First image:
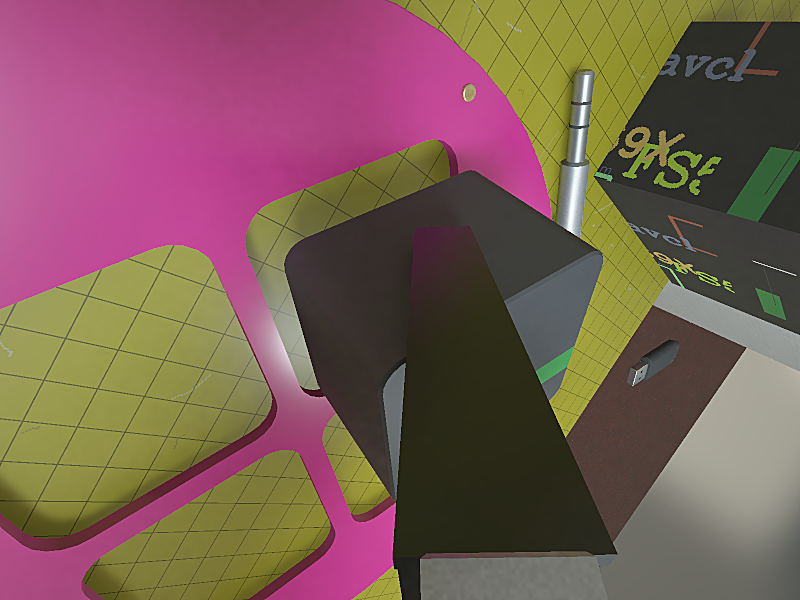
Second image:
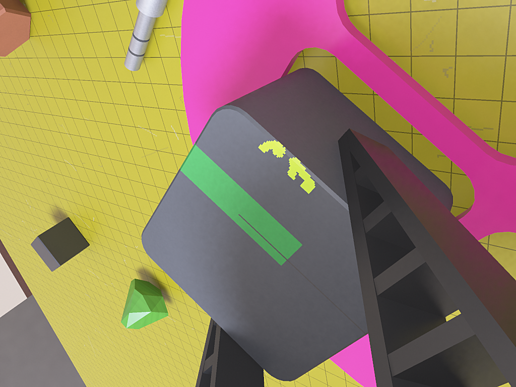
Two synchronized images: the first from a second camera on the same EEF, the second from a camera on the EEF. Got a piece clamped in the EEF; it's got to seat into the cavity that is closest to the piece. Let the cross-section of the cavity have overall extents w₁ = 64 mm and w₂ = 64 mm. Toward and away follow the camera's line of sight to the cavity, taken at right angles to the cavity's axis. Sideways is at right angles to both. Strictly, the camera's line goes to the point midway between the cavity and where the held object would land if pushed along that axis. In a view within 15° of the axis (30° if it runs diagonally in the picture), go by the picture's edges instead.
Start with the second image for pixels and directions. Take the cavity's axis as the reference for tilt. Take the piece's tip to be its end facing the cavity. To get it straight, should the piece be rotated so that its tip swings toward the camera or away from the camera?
Toward the camera
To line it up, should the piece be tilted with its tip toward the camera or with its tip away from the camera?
Tilt it 11° with its tip toward the camera.
